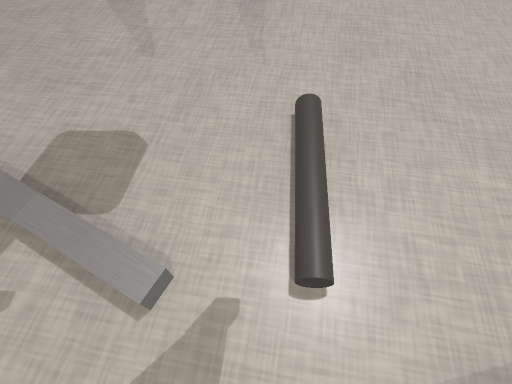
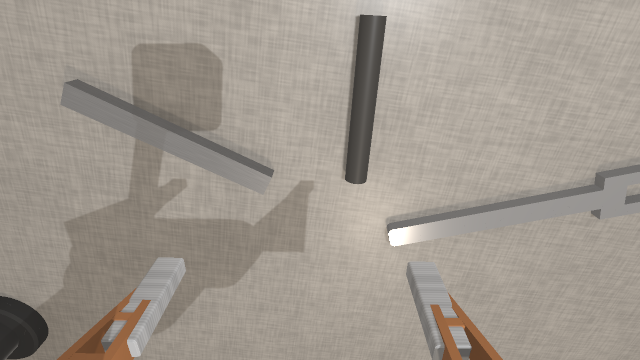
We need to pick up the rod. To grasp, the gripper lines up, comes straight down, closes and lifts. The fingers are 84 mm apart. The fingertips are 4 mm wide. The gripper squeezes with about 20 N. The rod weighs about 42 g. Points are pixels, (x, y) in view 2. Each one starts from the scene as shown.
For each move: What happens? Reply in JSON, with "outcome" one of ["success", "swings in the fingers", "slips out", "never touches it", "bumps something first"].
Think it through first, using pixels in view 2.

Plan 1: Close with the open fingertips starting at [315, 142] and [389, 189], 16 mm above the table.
Way in: clear.
The fingers overlap it by 5 mm from their tips.
They meet a corner or a slope.
That's too steep for friction to hold.
Answer: {"outcome": "slips out"}

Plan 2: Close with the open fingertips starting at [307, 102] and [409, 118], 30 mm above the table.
Way in: clear.
Between the pads: nothing. They close 10 mm short of it.
Answer: {"outcome": "never touches it"}

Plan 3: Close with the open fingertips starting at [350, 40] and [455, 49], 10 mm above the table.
Way in: clear.
The fingers overlap it by 11 mm from their tips.
Width at the pads: 20 mm
Once gripped, the pads press on it about 10° from head-on.
Weight: about 42 g
Center of mass: [363, 105], 51 mm horizontally from the middle of where it's gripped
The pads can hold that.
Answer: {"outcome": "success"}

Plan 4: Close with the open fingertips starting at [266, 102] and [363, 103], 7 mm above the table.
Way in: a finger hits the rod at [365, 104].
Answer: {"outcome": "bumps something first"}

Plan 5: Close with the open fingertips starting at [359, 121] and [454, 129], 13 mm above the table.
Way in: a finger hits the rod at [359, 121].
Answer: {"outcome": "bumps something first"}
